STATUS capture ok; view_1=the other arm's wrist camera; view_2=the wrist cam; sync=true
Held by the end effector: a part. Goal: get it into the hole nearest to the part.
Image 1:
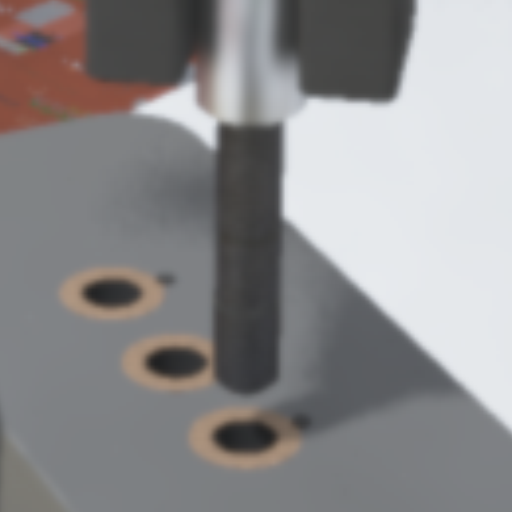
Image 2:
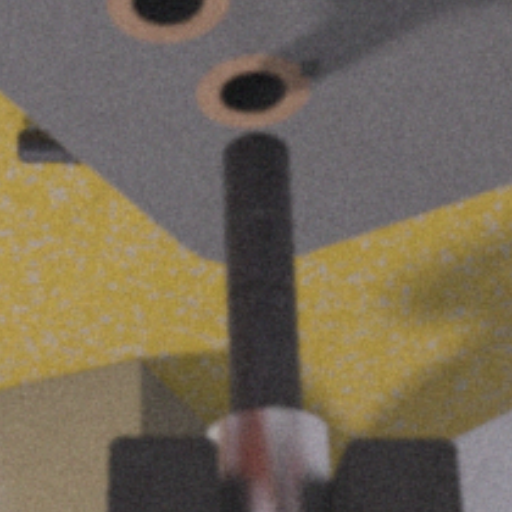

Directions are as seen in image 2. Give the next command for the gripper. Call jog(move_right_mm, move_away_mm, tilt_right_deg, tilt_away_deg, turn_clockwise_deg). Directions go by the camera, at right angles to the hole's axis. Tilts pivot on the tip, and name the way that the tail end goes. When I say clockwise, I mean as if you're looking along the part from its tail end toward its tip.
jog(0.0, 0.0, 0, 0, 0)
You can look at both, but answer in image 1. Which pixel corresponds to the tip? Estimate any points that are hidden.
(246, 383)
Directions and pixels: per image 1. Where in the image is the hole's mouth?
(245, 437)
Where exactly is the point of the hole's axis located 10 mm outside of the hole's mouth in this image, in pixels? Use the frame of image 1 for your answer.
(247, 348)
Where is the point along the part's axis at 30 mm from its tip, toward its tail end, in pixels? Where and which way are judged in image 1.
(251, 99)
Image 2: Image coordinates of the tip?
(255, 145)
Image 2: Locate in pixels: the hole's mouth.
(252, 92)
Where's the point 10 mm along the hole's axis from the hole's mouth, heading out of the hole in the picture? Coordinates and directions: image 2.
(257, 179)
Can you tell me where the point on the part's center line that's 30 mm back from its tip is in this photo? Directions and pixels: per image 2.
(267, 433)
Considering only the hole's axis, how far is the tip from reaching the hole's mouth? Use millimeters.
6 mm
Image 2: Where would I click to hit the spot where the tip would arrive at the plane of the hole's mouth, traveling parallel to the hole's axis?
(252, 92)
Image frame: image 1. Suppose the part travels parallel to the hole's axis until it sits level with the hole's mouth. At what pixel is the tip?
(244, 437)
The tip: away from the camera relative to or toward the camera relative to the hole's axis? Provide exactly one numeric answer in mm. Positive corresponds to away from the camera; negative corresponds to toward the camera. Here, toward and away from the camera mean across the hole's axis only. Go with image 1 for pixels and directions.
0
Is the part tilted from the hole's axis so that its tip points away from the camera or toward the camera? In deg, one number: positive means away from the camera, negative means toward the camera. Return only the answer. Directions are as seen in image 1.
0
